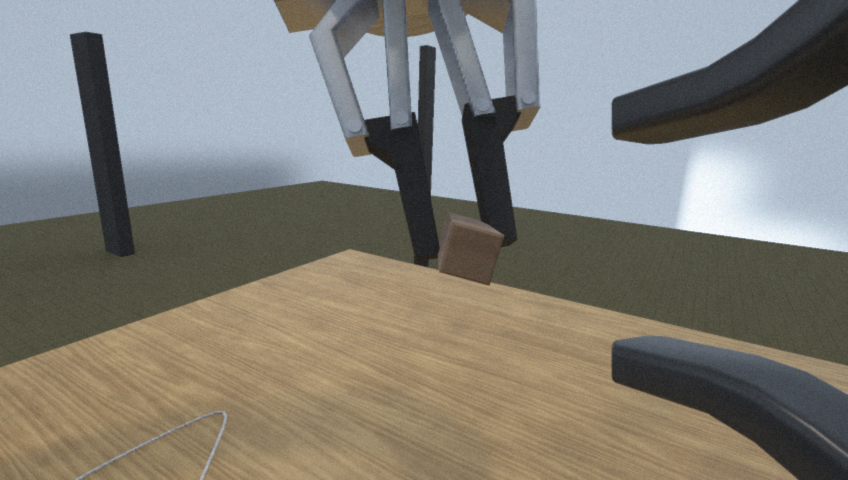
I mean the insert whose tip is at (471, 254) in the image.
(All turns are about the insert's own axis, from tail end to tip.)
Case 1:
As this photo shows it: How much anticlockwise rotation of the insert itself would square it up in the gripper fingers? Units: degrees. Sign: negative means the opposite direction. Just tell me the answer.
25

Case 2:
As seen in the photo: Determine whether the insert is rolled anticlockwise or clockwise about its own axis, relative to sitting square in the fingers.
Clockwise

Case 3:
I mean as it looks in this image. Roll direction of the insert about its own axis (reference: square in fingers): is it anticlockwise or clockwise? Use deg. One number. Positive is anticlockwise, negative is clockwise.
-25
